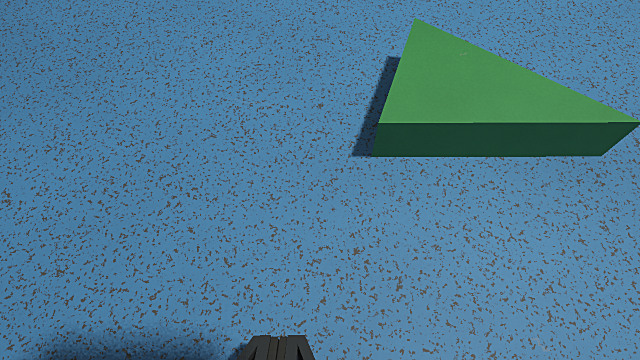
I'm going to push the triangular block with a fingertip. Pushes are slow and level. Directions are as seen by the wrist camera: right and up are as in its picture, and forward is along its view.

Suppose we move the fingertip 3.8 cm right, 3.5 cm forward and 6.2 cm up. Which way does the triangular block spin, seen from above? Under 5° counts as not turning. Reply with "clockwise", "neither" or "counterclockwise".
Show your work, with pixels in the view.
The push goes from (279, 341) to (410, 99).
In the view, it goes mostly up.
The center of mass is at (464, 102). Projected to the push's height, it's at (467, 95).
The push's line passes left of the center of mass.
Pushing up, left of the center of mass, turns it clockwise.
Answer: clockwise

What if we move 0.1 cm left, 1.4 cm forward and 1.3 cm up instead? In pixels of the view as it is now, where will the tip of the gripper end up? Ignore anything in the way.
(282, 266)

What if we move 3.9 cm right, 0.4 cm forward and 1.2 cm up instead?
(446, 282)
